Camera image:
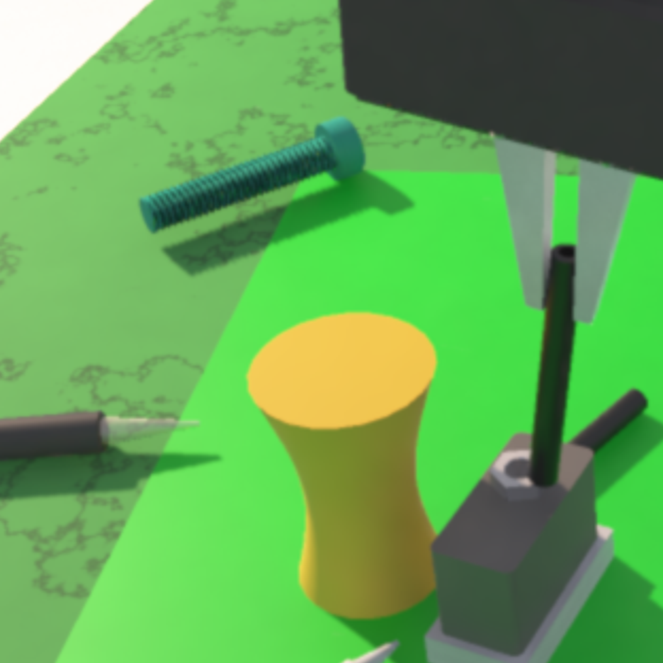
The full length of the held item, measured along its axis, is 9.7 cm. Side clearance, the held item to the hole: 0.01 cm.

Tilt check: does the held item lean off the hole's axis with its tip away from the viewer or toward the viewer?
away

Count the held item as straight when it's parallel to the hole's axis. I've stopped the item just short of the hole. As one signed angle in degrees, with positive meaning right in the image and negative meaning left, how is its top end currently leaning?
8°

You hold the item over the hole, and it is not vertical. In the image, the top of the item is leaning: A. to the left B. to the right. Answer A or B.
B

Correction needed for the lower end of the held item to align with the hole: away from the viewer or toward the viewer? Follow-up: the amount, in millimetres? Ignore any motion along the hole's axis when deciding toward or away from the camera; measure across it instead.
7.0 mm away

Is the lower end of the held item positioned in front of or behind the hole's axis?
in front

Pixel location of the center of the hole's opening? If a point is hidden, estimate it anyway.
(520, 468)

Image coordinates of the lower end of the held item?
(543, 477)

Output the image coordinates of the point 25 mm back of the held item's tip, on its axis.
(548, 423)

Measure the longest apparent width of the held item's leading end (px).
31

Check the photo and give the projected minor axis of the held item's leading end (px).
21

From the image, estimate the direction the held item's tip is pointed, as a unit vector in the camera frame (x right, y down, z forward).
[-0.07, 0.81, 0.58]

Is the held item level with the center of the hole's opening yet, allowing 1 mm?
yes

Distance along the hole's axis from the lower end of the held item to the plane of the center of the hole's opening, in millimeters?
0.9 mm

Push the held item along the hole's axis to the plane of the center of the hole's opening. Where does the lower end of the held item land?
(543, 479)
